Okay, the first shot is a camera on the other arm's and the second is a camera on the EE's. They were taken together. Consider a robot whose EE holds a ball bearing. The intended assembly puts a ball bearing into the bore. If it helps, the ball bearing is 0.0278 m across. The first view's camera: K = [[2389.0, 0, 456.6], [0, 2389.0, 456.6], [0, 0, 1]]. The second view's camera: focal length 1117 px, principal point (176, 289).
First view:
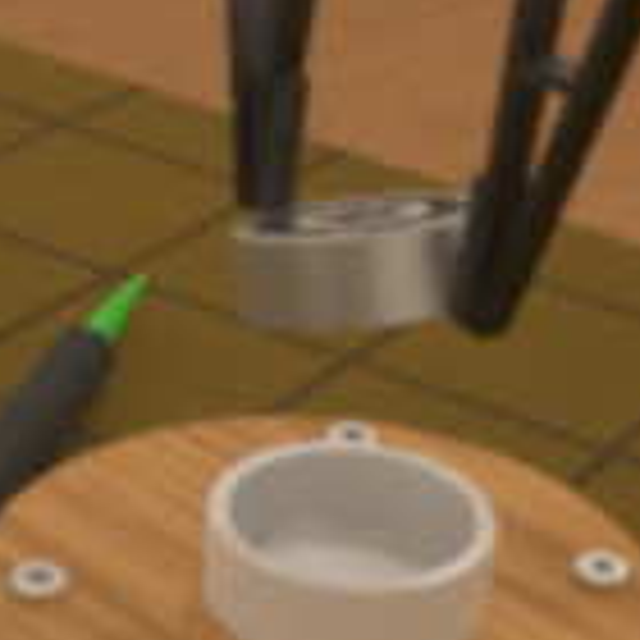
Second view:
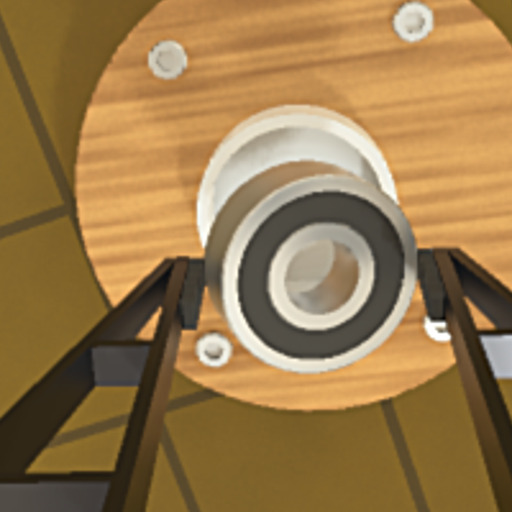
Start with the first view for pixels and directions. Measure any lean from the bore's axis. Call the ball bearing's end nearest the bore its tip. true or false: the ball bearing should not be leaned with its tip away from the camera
false

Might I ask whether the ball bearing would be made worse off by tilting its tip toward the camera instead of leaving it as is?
Yes

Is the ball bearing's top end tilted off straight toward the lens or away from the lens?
Away from the lens, 15 degrees.

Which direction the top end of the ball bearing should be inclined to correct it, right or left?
It should be inclined to the right.

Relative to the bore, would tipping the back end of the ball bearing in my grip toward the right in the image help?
Yes

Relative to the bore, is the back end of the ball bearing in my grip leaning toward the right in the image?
No
